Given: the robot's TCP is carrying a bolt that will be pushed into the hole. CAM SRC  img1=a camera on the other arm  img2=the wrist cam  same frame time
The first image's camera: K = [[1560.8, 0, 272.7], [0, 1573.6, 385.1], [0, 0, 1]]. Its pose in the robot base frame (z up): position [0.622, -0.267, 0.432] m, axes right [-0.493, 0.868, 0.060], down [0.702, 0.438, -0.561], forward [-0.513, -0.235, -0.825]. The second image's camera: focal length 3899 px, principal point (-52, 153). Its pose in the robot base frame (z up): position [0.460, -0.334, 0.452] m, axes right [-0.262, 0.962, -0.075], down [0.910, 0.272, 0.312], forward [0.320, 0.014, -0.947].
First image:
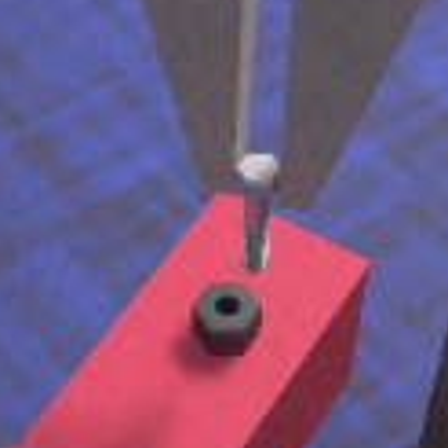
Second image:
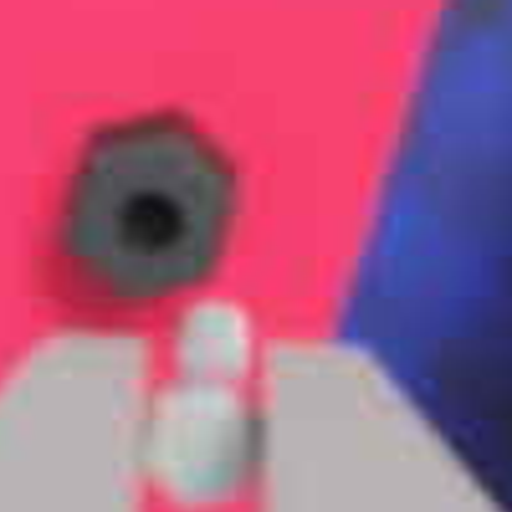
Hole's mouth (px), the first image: (227, 305)
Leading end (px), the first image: (253, 266)
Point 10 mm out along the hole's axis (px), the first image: (230, 254)
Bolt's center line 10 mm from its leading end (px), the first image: (257, 206)
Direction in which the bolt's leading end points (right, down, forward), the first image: [-0.05, 0.61, 0.79]
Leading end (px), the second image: (214, 333)
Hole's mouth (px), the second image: (150, 222)
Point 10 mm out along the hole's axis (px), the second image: (144, 295)
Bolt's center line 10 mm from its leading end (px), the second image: (206, 405)
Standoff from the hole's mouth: 11 mm
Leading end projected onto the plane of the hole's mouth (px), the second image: (216, 253)
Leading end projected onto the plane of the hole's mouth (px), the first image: (249, 321)
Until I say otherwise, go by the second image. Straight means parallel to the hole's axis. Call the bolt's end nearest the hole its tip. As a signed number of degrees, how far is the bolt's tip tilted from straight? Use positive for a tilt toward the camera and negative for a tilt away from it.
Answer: -3.0°
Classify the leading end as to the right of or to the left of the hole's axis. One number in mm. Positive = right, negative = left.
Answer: 3
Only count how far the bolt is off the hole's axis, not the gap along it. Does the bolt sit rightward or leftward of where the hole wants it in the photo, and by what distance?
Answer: Rightward, 3 mm
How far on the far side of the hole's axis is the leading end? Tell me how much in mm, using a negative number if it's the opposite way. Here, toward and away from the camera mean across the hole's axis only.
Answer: 1
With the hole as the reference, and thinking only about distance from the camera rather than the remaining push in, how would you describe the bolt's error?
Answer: Further from the camera than the target
